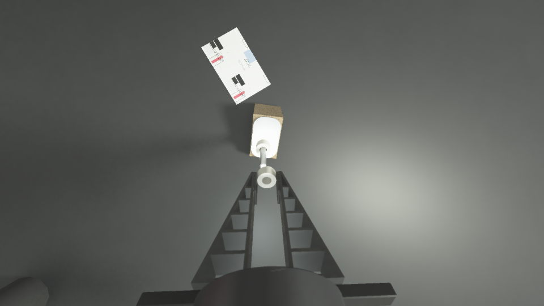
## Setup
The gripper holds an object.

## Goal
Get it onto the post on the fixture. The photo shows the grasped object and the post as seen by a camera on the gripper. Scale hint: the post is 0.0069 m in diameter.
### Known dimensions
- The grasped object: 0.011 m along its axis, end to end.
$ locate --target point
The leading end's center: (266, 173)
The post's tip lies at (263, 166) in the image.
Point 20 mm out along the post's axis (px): (262, 178)
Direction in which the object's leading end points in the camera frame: [-0.02, -0.48, 0.88]
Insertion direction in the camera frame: [-0.03, -0.49, 0.87]
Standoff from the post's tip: 11.7 mm
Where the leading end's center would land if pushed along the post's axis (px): (266, 166)
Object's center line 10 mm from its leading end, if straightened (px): (266, 180)
